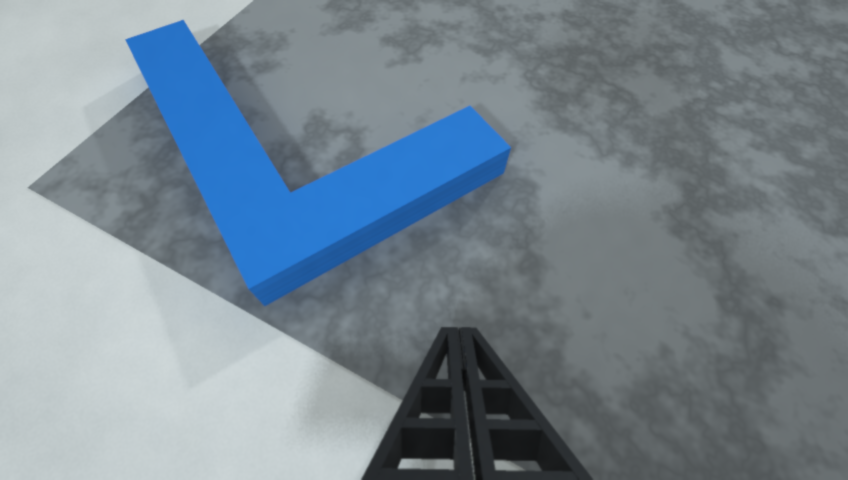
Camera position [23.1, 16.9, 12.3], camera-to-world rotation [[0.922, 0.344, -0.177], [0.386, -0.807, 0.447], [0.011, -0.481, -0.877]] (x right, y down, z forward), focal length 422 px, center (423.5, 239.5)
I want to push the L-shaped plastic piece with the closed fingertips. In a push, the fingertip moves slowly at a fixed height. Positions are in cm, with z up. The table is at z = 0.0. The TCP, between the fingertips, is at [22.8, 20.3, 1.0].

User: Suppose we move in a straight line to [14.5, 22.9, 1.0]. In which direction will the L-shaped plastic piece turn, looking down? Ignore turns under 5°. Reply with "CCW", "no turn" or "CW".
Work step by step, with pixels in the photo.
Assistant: The push goes from [458, 337] to [251, 171].
In the photo, it goes mostly left.
The center of mass is at [282, 155]. Projected to the push's height, it's at [280, 150].
The push's line passes below the center of mass.
Pushing left, below the center of mass, turns it clockwise.
Answer: CW

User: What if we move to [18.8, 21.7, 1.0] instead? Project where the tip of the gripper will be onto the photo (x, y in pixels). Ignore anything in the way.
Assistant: [350, 243]

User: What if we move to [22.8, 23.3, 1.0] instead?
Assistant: [493, 246]

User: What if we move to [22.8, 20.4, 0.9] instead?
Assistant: [459, 333]

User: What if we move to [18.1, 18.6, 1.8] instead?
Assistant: [264, 318]
